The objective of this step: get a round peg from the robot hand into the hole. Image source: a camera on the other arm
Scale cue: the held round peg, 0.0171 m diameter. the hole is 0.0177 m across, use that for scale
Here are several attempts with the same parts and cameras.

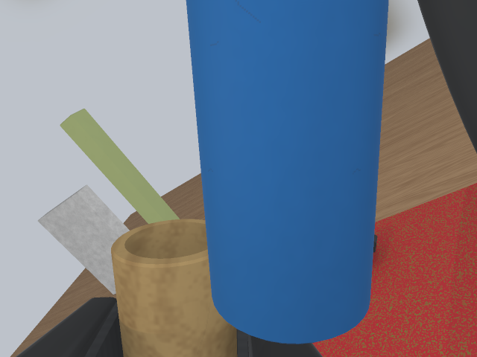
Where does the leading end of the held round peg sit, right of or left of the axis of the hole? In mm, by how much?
right, 15.7 mm
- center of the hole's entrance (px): [174, 237]
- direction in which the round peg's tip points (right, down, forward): [0.05, 0.96, 0.27]

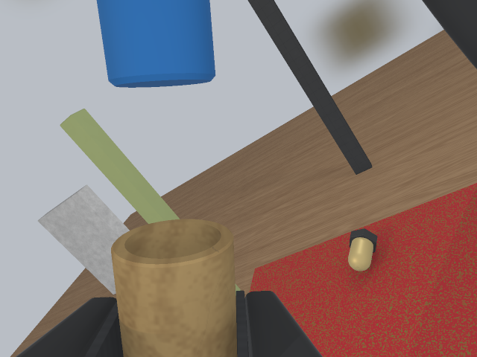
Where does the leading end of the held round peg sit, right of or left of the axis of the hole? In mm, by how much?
right, 0.3 mm
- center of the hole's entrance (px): [174, 237]
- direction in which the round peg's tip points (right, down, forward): [0.07, 0.97, 0.22]

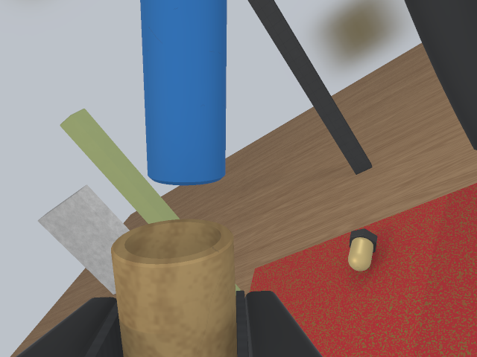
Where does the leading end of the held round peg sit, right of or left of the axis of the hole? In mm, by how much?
right, 3.5 mm
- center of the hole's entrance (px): [174, 237]
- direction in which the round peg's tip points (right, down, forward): [-0.02, 0.98, 0.22]

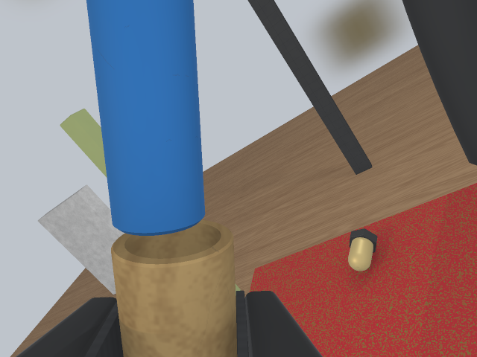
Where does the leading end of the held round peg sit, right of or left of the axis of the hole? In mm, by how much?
left, 2.3 mm
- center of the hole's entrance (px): [174, 237]
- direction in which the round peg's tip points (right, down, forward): [0.03, 0.98, 0.21]
